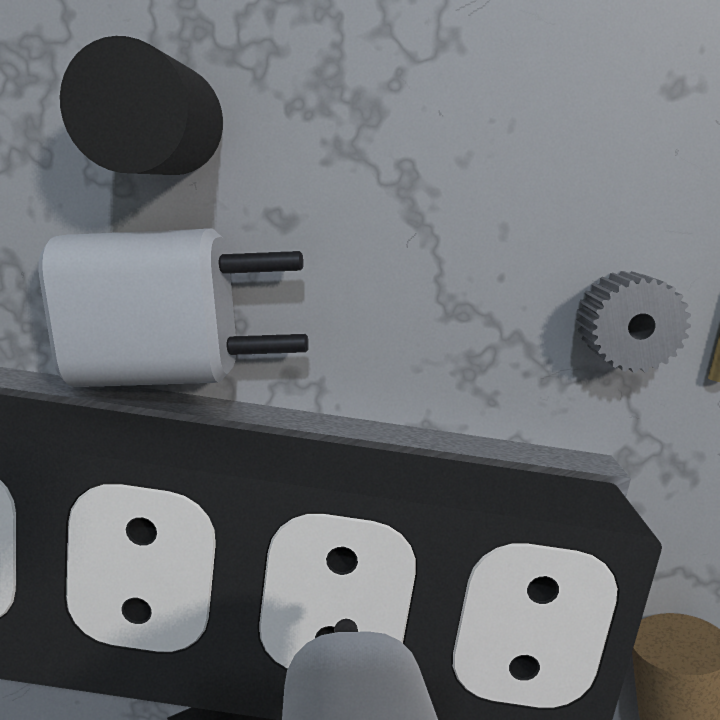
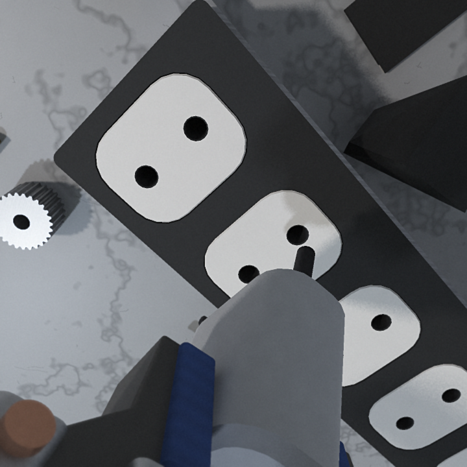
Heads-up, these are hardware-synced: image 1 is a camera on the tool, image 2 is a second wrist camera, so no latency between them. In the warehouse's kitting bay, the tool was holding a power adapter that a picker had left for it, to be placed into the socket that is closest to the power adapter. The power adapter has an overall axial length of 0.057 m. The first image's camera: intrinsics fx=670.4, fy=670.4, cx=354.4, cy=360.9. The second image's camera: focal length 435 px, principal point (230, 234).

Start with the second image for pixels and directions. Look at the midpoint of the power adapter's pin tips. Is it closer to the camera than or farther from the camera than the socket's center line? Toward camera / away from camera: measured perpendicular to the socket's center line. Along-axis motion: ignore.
Closer

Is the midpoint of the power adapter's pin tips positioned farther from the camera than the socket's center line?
No

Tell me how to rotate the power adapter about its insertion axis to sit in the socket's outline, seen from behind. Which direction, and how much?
Clockwise, 7 degrees

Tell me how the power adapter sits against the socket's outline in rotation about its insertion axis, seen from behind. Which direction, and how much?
Counterclockwise, 7 degrees

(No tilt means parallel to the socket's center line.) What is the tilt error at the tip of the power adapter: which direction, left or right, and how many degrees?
Right, 16°

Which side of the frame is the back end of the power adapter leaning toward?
Left

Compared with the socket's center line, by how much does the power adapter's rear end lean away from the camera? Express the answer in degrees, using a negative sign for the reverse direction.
+4

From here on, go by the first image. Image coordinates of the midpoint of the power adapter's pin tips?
(345, 681)

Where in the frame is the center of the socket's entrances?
(336, 600)

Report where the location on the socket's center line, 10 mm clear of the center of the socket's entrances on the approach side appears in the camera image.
(332, 631)

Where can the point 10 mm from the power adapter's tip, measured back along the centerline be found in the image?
(348, 710)

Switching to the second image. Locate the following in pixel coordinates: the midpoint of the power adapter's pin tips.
(279, 273)

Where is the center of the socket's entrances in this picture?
(272, 255)

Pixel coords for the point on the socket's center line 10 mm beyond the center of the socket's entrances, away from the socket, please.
(276, 271)

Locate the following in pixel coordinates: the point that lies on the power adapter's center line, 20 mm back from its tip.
(265, 328)

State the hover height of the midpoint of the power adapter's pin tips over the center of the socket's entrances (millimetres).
19.4

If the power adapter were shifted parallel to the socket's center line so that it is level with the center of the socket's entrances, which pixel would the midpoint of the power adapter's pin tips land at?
(272, 241)

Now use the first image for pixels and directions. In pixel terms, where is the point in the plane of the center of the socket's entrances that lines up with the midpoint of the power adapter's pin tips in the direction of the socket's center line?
(350, 615)
